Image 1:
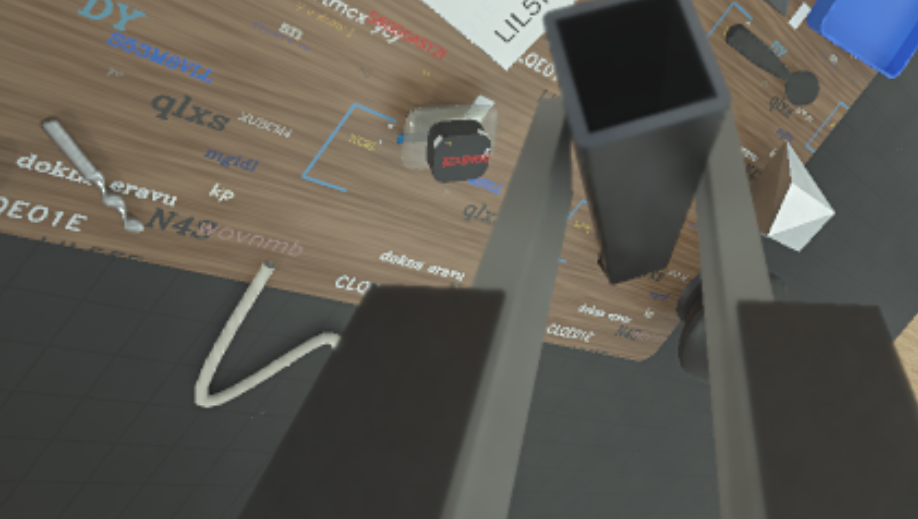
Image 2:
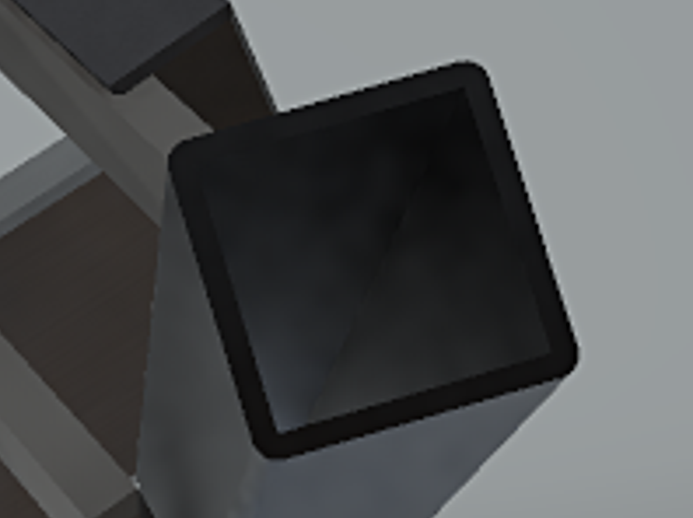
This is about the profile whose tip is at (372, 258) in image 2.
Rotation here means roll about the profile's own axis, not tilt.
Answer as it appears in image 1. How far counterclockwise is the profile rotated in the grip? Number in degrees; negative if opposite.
19
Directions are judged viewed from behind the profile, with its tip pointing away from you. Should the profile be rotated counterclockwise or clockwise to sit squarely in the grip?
clockwise
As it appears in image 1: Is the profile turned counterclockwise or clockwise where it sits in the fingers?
counterclockwise
